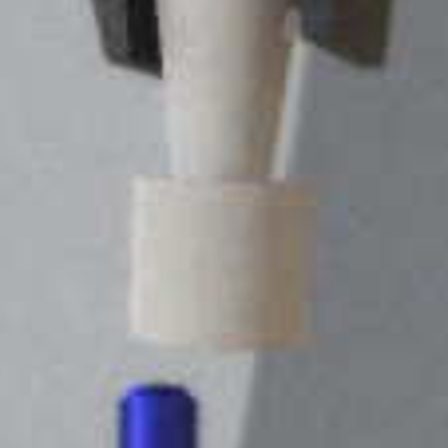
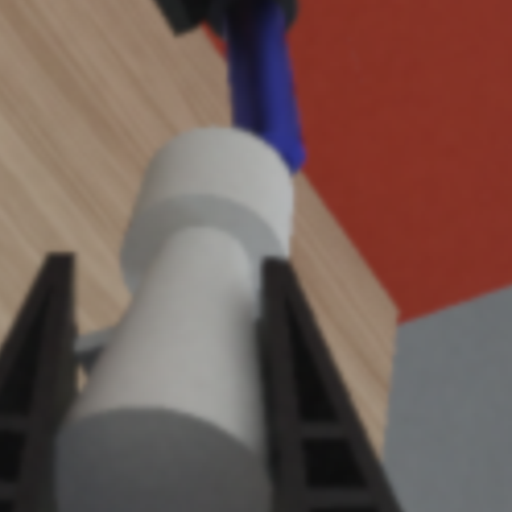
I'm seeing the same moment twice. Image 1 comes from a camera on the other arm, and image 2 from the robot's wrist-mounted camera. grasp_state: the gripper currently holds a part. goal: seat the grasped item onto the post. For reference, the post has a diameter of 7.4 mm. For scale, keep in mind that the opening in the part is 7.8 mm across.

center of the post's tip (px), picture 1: [158, 386]
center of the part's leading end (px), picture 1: [217, 337]
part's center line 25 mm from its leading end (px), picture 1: [226, 57]
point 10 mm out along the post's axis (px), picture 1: [158, 278]
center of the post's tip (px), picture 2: [271, 166]
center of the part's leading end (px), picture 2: [217, 193]
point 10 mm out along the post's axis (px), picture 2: [279, 235]
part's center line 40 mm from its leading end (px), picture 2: [166, 440]
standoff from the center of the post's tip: 0.0041 m
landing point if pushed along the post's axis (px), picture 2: [215, 166]
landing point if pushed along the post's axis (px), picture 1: [217, 383]
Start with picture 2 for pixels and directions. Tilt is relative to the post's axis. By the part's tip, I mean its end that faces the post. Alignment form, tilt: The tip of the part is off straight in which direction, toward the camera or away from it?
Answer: The tip is off straight by 17° away from the camera.
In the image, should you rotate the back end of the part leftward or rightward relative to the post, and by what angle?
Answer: Rightward, 7°
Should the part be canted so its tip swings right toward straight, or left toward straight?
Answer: Left
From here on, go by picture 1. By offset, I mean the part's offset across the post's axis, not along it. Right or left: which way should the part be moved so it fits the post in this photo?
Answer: left
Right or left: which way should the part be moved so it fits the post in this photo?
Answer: left
